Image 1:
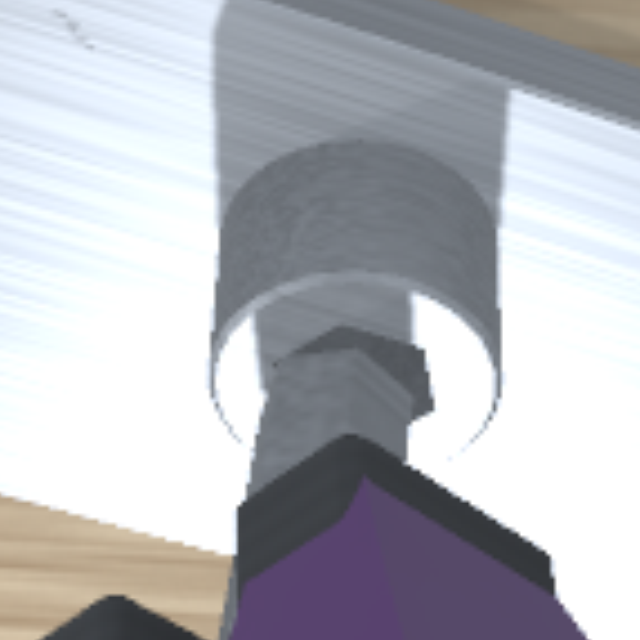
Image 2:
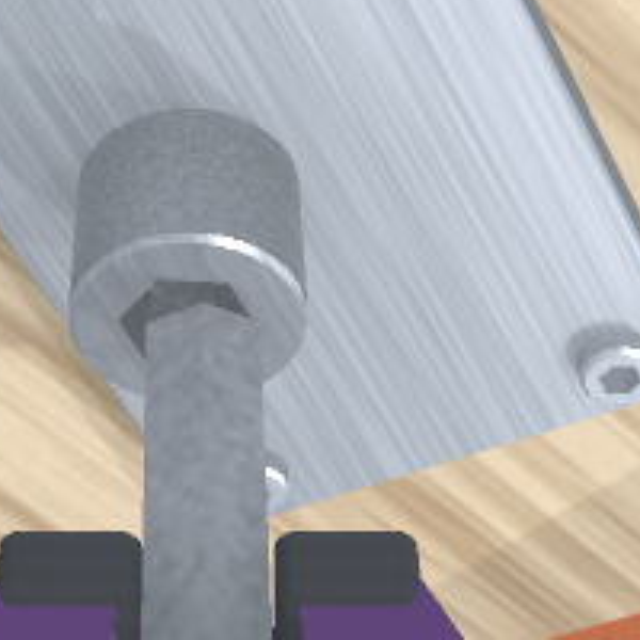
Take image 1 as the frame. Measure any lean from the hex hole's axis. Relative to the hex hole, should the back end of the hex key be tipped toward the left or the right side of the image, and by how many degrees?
Toward the right side, 5 degrees
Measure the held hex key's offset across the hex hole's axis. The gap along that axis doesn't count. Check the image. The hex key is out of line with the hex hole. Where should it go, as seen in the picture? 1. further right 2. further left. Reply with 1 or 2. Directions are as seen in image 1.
1
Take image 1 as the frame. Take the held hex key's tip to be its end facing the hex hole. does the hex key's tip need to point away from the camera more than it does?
no
